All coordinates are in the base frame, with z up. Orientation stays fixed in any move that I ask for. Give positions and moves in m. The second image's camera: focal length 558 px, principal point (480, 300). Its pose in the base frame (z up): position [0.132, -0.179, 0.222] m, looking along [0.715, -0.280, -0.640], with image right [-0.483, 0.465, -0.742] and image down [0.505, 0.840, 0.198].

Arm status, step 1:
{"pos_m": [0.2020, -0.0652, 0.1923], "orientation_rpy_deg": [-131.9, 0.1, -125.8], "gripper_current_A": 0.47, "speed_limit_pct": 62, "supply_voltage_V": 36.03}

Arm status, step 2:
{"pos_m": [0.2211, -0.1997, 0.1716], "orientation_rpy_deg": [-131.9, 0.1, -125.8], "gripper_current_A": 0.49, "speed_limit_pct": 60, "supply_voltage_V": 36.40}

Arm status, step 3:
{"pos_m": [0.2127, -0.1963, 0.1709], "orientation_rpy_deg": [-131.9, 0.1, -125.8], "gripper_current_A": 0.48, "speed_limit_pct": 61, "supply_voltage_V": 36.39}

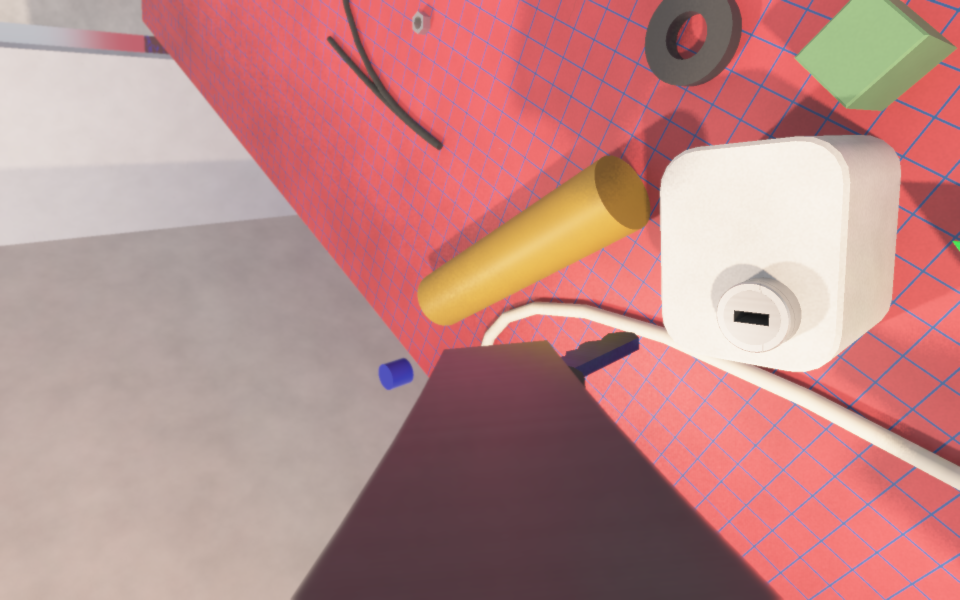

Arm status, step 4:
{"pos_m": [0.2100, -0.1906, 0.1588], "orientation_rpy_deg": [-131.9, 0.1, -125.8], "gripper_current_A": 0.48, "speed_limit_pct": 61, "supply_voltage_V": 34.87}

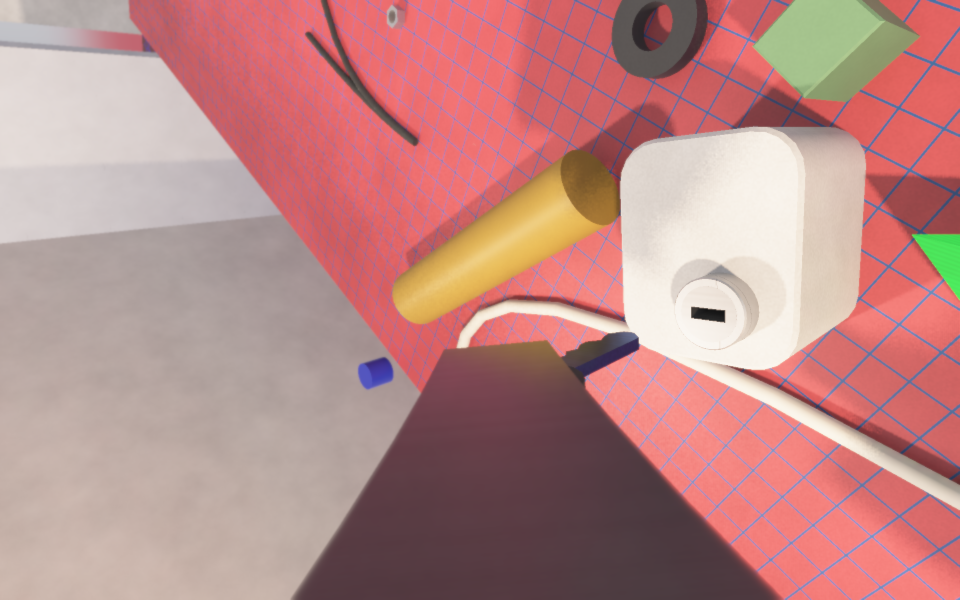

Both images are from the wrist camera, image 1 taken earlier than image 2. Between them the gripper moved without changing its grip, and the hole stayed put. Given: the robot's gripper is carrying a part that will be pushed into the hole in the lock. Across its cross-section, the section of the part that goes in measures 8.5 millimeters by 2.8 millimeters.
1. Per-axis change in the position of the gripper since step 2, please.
[-0.0111, 0.0091, -0.0128]
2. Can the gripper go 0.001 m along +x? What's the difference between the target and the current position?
[0.0010, 0.0000, 0.0000]
